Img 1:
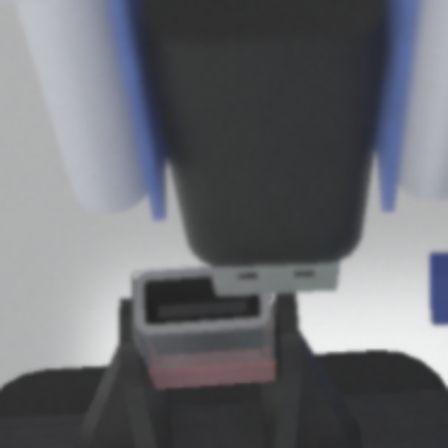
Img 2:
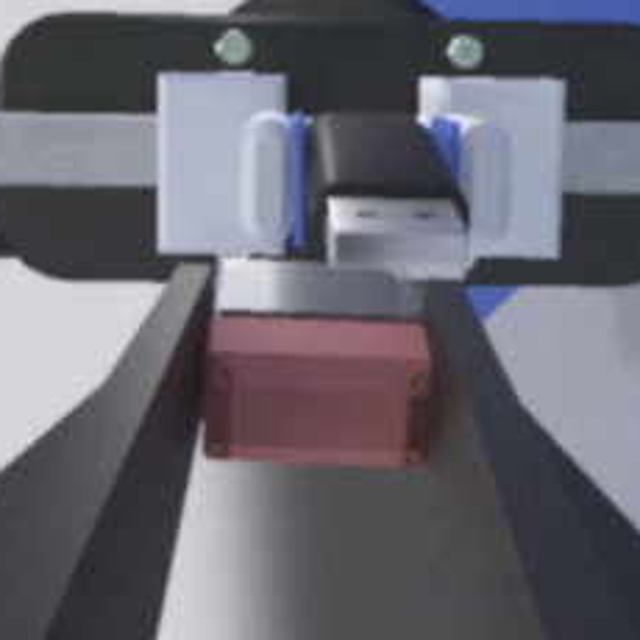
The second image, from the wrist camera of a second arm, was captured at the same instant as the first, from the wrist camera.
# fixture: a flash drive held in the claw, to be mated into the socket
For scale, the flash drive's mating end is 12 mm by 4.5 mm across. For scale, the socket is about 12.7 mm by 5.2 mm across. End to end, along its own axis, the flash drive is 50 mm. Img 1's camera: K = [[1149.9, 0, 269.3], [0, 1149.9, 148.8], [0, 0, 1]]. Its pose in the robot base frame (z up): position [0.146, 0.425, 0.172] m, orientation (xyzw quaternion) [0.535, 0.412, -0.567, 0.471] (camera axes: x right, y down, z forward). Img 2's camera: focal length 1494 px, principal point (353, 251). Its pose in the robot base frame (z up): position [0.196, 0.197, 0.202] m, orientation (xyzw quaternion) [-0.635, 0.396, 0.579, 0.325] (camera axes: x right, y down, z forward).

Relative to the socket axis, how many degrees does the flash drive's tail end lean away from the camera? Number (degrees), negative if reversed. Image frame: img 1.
0.0
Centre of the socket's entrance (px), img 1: (202, 298)
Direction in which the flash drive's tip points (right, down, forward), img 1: [0.02, 0.43, 0.90]
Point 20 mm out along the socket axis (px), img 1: (186, 231)
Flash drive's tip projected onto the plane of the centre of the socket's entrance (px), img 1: (277, 308)
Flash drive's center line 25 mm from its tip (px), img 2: (380, 190)
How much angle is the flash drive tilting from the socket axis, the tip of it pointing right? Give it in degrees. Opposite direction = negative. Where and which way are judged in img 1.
0.0
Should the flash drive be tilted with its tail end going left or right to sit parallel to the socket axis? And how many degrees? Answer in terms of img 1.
0.0 degrees
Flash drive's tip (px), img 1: (275, 272)
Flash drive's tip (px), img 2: (399, 255)
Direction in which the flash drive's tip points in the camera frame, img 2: [0.05, 0.27, -0.96]
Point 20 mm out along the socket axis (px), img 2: (305, 243)
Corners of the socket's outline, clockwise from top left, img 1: (143, 280), (258, 272), (261, 317), (144, 326)
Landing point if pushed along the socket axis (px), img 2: (410, 293)
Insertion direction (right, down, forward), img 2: [0.05, 0.27, -0.96]
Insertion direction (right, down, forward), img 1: [0.02, 0.43, 0.90]
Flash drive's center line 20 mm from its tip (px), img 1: (272, 192)
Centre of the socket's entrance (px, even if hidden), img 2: (310, 308)
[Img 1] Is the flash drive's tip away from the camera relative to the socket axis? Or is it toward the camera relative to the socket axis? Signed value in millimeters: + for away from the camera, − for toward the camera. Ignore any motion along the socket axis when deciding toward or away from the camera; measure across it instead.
-2.2
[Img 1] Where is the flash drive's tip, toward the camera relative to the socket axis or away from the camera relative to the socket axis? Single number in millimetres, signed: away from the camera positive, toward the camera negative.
-2.2
